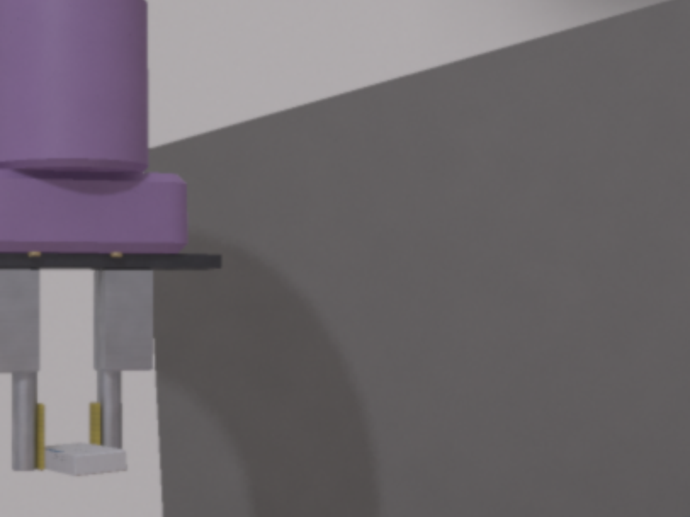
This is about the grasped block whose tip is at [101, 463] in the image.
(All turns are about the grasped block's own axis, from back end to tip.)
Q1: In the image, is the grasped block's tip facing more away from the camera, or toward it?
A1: Toward
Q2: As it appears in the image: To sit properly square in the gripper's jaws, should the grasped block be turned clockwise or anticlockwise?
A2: Clockwise
